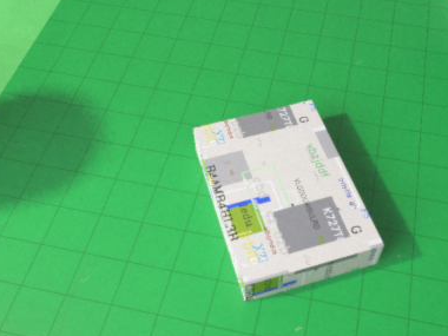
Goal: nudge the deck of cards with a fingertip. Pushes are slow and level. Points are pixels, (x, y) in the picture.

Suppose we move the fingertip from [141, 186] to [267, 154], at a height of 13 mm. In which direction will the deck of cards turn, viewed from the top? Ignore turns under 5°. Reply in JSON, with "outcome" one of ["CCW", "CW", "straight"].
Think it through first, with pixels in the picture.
In the picture, it goes mostly right.
The center of mass is at [281, 192].
The push's line passes above the center of mass.
Pushing right, above the center of mass, turns it clockwise.
Answer: {"outcome": "CW"}
